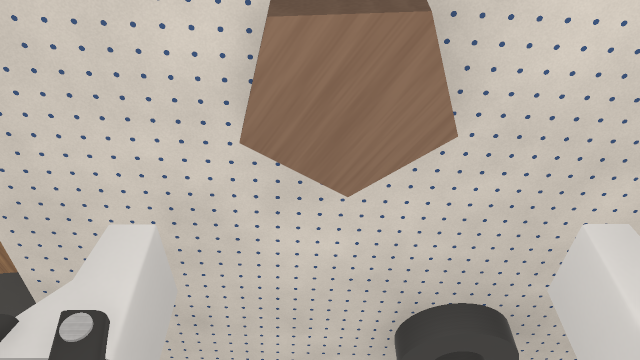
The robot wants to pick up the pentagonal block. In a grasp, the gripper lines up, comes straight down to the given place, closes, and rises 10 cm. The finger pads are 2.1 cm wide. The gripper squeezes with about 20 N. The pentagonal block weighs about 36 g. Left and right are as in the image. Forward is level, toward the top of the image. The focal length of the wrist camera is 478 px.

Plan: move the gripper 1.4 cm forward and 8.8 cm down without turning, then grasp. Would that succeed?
Yes

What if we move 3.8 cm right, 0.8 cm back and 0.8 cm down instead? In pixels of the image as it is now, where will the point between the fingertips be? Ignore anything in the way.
(528, 253)

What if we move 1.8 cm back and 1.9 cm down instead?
(355, 244)
